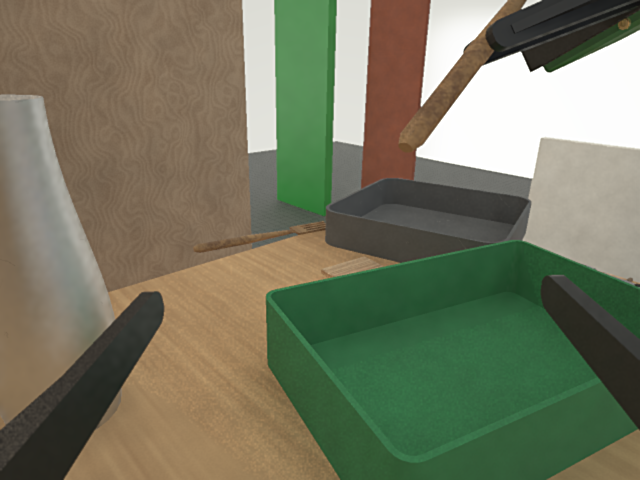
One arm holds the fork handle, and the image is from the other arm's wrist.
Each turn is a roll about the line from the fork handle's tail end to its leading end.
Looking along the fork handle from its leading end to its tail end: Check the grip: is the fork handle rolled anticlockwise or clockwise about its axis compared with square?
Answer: clockwise

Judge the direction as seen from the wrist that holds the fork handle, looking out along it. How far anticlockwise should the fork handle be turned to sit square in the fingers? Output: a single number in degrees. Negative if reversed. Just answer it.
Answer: -14

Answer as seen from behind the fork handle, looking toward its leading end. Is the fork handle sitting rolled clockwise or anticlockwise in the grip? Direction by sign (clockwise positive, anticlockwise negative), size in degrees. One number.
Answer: -14

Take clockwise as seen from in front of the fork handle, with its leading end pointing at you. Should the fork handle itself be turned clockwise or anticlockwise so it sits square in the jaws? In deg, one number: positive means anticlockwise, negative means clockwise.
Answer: 14
